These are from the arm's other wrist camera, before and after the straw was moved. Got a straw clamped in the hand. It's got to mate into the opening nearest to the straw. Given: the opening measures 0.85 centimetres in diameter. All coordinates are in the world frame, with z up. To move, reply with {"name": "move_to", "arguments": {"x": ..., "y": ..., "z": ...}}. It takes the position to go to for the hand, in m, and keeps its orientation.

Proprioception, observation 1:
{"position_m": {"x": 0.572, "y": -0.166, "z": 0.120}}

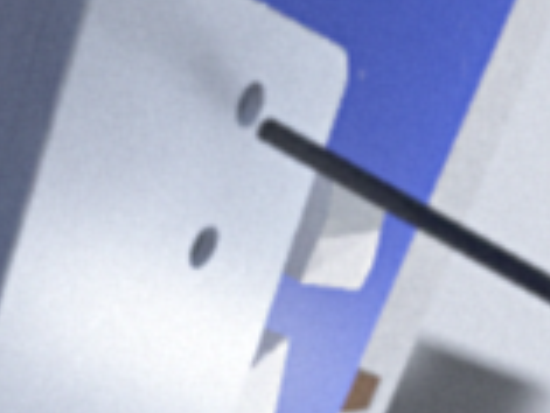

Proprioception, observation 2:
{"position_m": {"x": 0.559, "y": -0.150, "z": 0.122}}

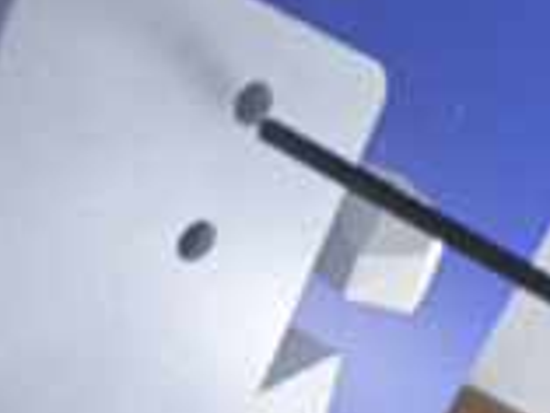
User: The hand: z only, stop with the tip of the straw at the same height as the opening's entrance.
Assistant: {"name": "move_to", "arguments": {"x": 0.559, "y": -0.150, "z": 0.119}}
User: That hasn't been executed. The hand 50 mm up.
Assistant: {"name": "move_to", "arguments": {"x": 0.559, "y": -0.150, "z": 0.172}}
